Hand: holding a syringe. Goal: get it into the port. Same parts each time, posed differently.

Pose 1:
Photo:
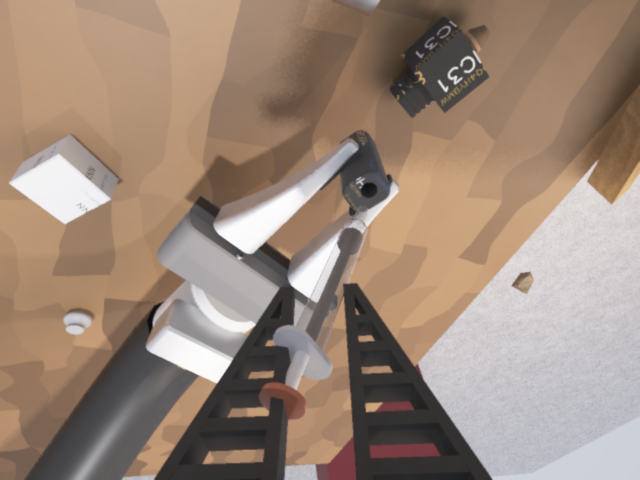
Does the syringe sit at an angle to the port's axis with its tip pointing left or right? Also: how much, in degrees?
right, 16°
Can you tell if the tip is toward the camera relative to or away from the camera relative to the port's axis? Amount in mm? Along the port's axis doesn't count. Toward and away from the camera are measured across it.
away, 2.5 mm
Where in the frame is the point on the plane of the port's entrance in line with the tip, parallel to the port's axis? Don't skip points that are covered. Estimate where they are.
(361,196)

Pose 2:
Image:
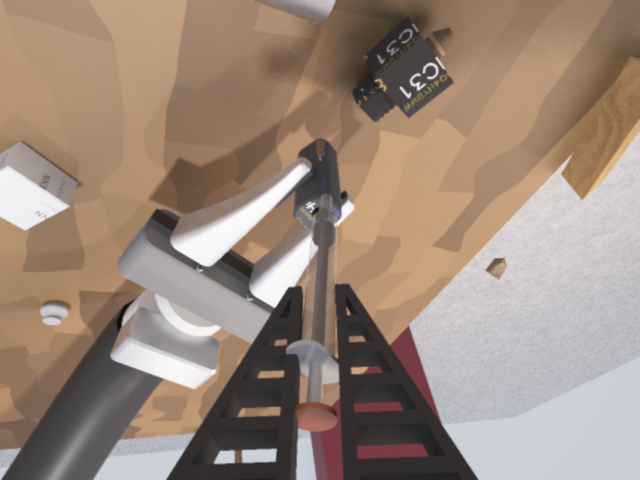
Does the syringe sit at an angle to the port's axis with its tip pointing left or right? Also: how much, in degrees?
right, 3°
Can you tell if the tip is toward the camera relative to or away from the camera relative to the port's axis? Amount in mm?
toward, 9.8 mm
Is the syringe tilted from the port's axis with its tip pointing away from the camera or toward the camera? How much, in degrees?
0°
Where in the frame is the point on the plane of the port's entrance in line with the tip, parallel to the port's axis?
(326,195)

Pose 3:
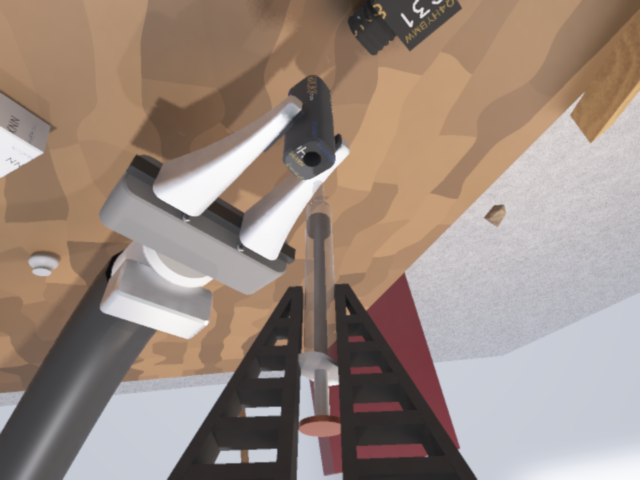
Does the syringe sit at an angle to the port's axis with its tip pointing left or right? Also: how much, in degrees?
0°
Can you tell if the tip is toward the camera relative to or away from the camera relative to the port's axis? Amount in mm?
away, 7.7 mm
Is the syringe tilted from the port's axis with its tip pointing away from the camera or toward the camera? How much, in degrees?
0°
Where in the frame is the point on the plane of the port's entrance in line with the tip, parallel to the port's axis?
(317,174)

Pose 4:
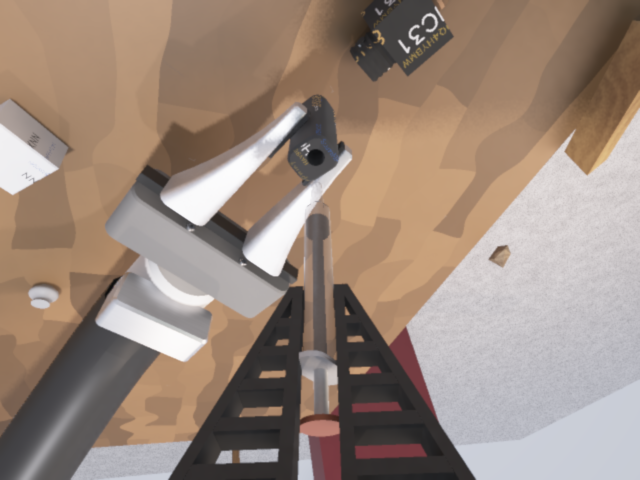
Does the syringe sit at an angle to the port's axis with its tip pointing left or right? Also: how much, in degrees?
left, 1°
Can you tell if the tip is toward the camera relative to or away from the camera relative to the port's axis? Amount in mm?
away, 7.7 mm
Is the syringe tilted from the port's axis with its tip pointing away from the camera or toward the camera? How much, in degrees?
toward, 10°
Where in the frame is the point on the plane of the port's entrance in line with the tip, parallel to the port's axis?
(316,173)

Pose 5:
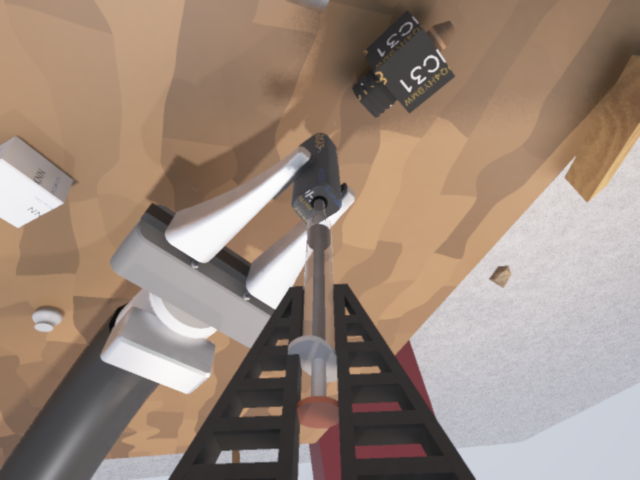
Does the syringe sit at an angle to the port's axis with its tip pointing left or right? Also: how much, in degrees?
0°
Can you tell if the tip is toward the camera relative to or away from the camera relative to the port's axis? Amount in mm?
0.0 mm
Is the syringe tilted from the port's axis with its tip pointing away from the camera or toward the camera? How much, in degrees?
0°
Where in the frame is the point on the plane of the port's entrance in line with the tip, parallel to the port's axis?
(319,203)
